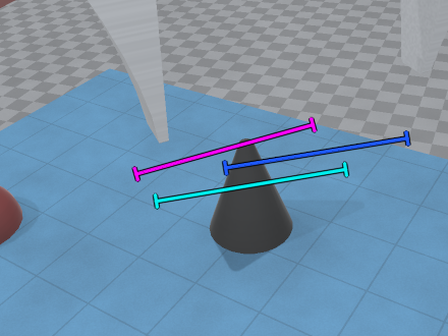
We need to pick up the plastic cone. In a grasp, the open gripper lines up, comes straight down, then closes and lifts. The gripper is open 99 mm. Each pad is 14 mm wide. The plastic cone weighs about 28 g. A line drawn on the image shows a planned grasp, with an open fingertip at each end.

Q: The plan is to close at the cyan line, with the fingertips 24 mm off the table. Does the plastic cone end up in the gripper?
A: Yes
